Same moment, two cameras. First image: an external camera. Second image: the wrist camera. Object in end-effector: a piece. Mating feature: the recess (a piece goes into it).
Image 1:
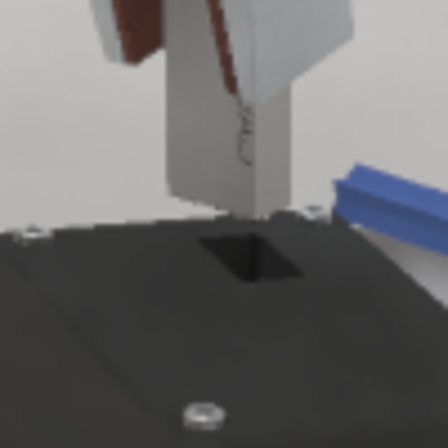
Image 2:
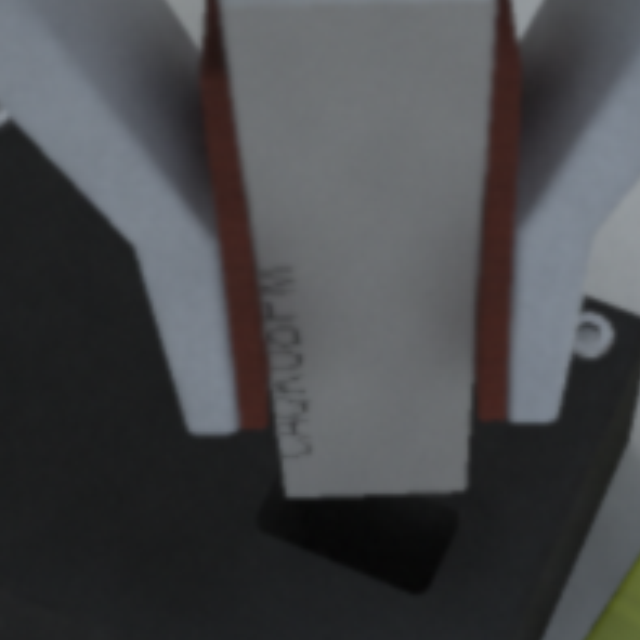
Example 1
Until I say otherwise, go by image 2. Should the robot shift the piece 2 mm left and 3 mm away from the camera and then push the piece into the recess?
Not yet. That move goes the wrong way. Swing the piece's back end 3° toward the camera, pivoting on its leading end. Twist it 27° clockwise, as seen from its back end. Move the piece 2 mm left and 3 mm toward the camera. Then slide it straight in.

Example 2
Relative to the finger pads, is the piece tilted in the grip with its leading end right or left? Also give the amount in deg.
0°

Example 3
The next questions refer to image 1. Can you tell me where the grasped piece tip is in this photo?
[228, 201]

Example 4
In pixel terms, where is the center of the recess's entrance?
[250, 257]

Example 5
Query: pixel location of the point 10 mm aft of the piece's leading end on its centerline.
[228, 134]

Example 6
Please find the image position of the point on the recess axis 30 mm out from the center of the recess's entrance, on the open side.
[261, 53]

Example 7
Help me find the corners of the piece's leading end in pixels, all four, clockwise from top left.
[170, 195], [204, 182], [288, 208], [253, 221]

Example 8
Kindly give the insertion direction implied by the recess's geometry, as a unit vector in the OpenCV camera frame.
[-0.04, 0.95, 0.31]

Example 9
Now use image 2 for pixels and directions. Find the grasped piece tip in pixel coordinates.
[374, 459]

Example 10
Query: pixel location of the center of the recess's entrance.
[357, 520]

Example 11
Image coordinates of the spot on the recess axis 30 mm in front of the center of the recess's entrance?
[339, 384]

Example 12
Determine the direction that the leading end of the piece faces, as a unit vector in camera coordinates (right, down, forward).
[-0.01, 0.49, 0.87]

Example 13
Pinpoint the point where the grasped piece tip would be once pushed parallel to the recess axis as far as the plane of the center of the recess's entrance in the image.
[378, 493]

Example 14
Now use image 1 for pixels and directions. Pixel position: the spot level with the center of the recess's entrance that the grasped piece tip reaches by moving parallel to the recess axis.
[225, 257]
